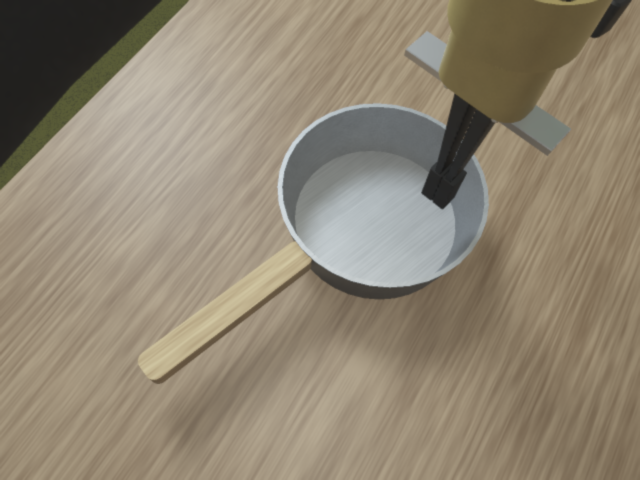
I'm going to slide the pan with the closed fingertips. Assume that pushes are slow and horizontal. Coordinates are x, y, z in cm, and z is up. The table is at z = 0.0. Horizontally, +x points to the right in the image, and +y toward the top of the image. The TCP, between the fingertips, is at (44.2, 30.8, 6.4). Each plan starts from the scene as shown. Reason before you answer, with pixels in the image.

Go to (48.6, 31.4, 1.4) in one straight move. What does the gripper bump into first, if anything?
Path of the gripper's tip: (437, 194) to (475, 219)
Height above the table: 6.4 cm to 1.4 cm
After 3.3 cm, a finger hits the pan at (473, 209).
Answer: The pan

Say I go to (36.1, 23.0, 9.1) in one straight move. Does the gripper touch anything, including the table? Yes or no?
Path of the gripper's tip: (437, 194) to (337, 274)
Height above the table: 6.4 cm to 9.1 cm
Nothing is in the way.
Answer: No

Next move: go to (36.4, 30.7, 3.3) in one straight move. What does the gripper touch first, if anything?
Path of the gripper's tip: (437, 194) to (334, 213)
Height above the table: 6.4 cm to 3.3 cm
Nothing is in the way.
Answer: Nothing
